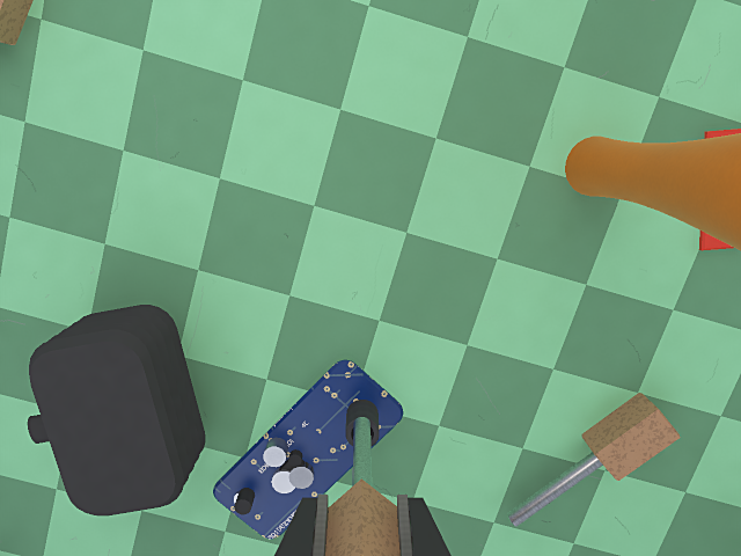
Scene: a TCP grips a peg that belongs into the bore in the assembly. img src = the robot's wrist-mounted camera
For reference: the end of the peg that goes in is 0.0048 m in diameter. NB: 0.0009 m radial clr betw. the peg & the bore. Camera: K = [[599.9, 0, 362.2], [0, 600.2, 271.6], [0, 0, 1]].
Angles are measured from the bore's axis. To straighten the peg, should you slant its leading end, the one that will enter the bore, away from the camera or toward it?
away
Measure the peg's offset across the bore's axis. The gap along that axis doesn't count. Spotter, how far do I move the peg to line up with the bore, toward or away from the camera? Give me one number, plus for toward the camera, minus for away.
-4 mm
